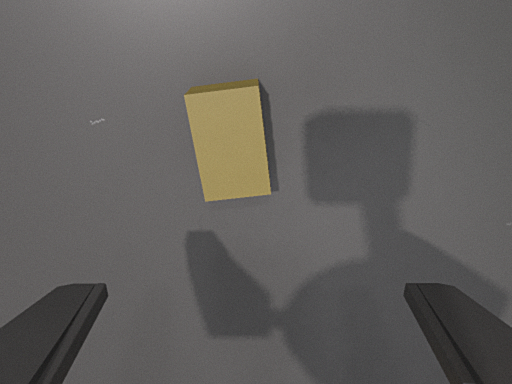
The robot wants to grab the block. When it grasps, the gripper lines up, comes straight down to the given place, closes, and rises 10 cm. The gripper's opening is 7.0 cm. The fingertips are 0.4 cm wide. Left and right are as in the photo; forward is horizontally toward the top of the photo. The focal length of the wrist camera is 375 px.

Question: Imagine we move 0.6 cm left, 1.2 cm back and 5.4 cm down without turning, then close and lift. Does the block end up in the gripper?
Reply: No

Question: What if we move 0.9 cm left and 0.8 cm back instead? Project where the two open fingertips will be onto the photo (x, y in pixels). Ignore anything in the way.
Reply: (75, 315) and (359, 314)

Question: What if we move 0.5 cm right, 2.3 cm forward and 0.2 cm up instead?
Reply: (107, 205) and (448, 205)

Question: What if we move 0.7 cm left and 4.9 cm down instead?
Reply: (137, 197) and (334, 197)
